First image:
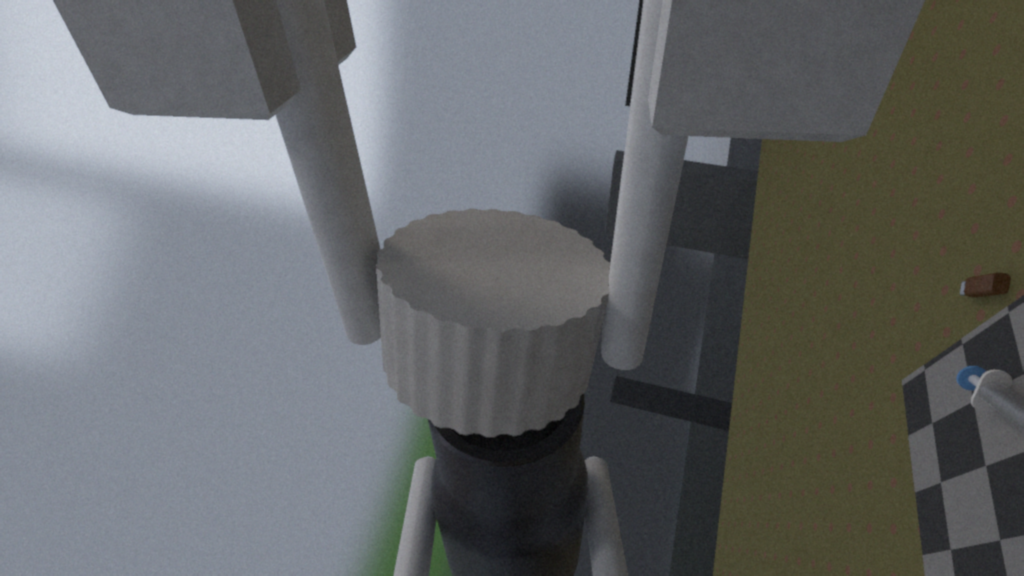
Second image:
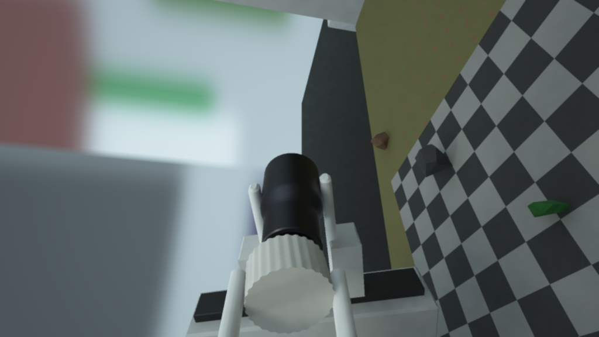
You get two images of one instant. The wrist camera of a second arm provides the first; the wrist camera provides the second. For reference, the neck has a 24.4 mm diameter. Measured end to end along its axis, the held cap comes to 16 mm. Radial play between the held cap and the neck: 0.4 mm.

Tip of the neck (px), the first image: (504, 393)
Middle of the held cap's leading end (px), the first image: (488, 356)
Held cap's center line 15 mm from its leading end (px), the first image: (495, 266)
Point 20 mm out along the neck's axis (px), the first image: (499, 295)
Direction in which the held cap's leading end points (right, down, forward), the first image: [-0.09, 0.82, 0.56]
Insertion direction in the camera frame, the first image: [0.03, 0.75, 0.66]
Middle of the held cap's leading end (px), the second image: (286, 266)
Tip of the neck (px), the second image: (291, 250)
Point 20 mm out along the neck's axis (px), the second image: (292, 295)
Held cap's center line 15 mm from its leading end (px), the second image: (290, 299)
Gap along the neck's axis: 8 mm
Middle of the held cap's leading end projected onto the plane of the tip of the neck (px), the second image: (286, 250)
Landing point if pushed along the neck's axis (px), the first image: (491, 391)
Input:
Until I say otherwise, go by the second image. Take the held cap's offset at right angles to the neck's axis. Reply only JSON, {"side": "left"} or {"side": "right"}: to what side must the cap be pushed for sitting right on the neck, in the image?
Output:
{"side": "right"}
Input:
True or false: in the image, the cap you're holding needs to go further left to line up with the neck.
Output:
False
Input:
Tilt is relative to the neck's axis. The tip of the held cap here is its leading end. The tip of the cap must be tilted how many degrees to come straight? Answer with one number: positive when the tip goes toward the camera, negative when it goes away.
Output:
+8°
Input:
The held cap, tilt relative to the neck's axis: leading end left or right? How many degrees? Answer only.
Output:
Left, 6°
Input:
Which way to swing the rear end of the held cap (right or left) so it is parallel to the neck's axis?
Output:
Left
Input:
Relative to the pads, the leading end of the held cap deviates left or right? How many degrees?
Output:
Left, 5°
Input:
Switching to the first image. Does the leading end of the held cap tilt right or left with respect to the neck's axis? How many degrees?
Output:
Left, 7°
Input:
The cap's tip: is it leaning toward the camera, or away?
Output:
toward
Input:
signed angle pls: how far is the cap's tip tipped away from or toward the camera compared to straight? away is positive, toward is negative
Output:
-7°
